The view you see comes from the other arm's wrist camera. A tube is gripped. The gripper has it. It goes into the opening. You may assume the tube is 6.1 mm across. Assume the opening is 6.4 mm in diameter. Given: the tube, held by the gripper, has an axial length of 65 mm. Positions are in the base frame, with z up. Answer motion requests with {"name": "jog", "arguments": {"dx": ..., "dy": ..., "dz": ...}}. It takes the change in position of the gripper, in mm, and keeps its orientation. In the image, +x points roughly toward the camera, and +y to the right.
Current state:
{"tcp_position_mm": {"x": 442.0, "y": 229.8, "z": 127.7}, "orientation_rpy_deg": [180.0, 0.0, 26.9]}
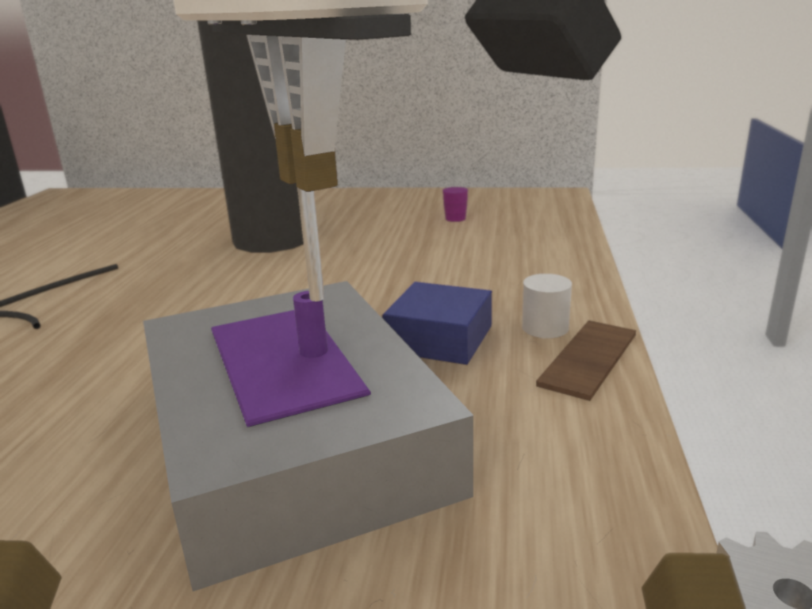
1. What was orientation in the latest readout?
[180.0, 0.0, 26.9]
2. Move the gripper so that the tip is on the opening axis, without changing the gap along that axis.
{"name": "jog", "arguments": {"dx": -20.1, "dy": -5.5, "dz": 0.0}}
